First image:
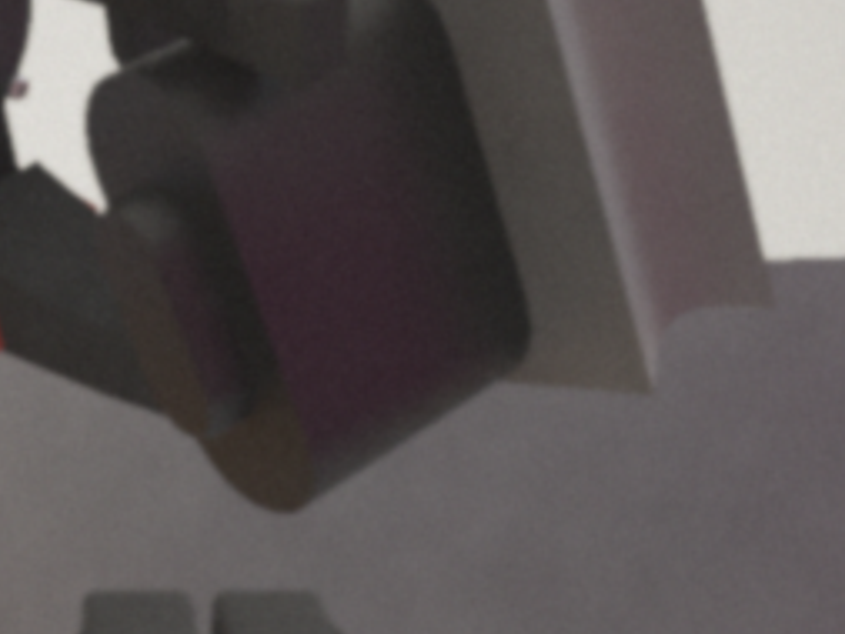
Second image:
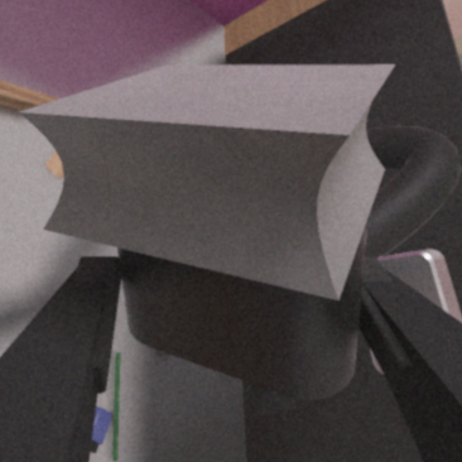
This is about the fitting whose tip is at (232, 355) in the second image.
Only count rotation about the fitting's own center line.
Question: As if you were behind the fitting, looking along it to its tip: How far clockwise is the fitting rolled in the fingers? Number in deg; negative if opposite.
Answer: 31
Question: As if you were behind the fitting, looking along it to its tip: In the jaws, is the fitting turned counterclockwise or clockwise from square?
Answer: Clockwise
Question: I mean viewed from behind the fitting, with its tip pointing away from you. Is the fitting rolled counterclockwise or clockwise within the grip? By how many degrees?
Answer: 31 deg clockwise
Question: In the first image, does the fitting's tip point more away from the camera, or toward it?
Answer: Toward
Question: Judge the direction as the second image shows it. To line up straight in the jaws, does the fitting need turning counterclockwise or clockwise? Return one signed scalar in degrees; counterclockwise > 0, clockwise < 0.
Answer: 31
